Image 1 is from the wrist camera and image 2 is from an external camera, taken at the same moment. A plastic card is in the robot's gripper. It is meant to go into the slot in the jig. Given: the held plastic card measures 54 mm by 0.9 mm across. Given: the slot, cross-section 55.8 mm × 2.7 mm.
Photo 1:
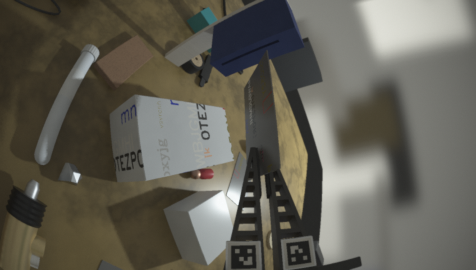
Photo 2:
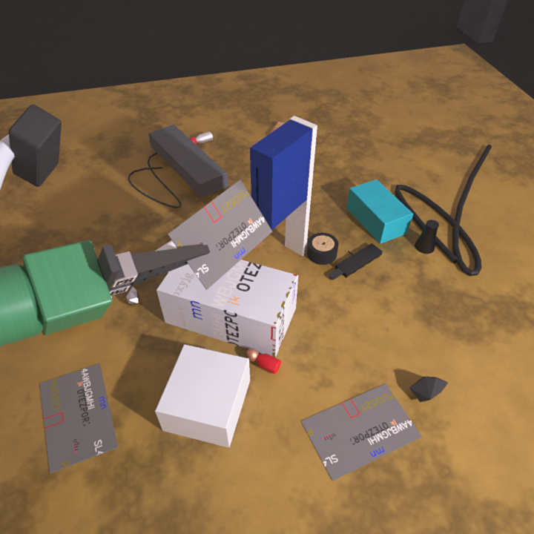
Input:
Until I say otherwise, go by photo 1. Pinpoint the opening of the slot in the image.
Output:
[248, 52]
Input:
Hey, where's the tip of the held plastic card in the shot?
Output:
[254, 71]
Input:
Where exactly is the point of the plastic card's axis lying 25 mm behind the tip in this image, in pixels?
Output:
[256, 96]
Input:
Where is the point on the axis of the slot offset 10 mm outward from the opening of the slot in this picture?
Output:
[249, 61]
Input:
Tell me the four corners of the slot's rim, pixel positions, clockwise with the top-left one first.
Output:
[220, 64], [278, 39], [279, 41], [222, 65]
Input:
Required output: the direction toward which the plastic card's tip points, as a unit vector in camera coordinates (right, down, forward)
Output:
[-0.02, -0.94, 0.35]
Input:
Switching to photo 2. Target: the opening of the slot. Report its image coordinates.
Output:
[257, 193]
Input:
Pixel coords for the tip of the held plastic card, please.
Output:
[256, 206]
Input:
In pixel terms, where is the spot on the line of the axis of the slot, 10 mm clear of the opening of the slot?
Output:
[250, 198]
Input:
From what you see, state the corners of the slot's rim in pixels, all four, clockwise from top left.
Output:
[255, 166], [258, 168], [258, 217], [256, 215]
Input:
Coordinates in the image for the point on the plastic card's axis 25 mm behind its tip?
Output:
[238, 221]
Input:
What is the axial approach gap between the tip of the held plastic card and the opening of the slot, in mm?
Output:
13.2
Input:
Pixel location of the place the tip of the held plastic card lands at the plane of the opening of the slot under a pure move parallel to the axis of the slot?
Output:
[266, 198]
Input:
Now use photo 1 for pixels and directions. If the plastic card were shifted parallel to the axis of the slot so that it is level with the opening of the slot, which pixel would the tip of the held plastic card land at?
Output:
[253, 60]
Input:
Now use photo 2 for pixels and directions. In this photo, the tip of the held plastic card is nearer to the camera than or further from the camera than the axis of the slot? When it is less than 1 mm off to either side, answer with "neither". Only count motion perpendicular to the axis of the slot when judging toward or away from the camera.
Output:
Nearer
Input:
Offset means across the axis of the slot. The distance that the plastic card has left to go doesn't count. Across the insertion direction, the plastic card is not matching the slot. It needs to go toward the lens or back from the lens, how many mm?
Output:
Back from the lens, 5.4 mm.
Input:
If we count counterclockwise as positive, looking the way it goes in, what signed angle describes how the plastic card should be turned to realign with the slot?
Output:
-41°
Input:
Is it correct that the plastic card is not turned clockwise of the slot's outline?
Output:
Yes
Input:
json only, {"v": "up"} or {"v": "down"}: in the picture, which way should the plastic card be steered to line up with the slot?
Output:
{"v": "up"}
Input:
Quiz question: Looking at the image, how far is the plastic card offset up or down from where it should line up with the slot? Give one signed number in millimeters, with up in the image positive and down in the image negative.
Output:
-8.5 mm
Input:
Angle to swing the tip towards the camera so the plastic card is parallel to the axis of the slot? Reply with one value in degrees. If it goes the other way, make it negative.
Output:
0
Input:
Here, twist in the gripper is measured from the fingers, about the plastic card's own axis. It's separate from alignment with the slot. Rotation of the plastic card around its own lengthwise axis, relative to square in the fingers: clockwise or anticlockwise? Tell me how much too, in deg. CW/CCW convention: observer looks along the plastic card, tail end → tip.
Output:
15° clockwise
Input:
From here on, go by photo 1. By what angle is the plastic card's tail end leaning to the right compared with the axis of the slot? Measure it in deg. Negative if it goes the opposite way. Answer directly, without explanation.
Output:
0
